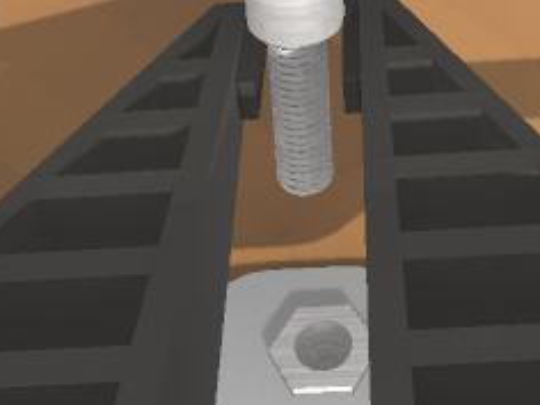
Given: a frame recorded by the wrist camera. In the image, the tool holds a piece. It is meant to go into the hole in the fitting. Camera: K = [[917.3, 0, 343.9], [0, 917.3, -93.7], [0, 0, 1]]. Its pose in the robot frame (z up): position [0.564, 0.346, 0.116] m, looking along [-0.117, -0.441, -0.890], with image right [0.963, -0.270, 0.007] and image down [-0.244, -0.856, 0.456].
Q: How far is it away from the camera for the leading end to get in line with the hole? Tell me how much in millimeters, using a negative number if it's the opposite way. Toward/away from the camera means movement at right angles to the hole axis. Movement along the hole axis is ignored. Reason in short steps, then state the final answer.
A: Leading end at x=305, y=176, hole at x=323, y=344
Gap along the axis ≈ 33.8 mm
Pushed straight in, it lands at x=322, y=337
Its miss has a component of 7.1 px further from the camera
Scale that way ≈ 5.55 px/mm
Offset = 7.1 / 5.55 = 1.3 mm
Final answer: -1.3

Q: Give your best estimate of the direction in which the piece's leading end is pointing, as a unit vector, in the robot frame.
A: [-0.24, -0.97, 0.00]

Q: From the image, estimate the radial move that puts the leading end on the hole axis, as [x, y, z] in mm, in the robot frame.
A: [0.1, 0.0, 1.3]

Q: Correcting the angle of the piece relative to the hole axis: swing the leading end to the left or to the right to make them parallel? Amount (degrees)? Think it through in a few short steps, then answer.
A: Leading end at x=305, y=176
20 mm back along its center line: x=298, y=61
If it were straight, that would be at x=293, y=61
The difference has a component of 5.3 px to the right
At about 7.65 px/mm, that's 5.3 / 7.65 = 0.7 mm
Its rear end leans asin(0.7 / 20) = 2° that way, so its leading end points to the left
Final answer: Right, 2°

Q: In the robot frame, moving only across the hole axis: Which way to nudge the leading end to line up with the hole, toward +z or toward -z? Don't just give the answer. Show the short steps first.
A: Move to the right ≈ 0.0 mm, along [0.97, -0.21, -0.11]
Move further from the camera ≈ -1.3 mm, along [-0.10, 0.02, -0.99]
z: 0.0 × -0.11 + -1.3 × -0.99 = 1.3 mm
Final answer: +z
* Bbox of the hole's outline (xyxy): [294, 320, 352, 371]
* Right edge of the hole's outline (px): x=352, y=340
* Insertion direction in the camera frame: [0.06, 0.89, 0.46]
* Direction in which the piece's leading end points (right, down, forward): [0.03, 0.89, 0.45]
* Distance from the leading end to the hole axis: 1.3 mm
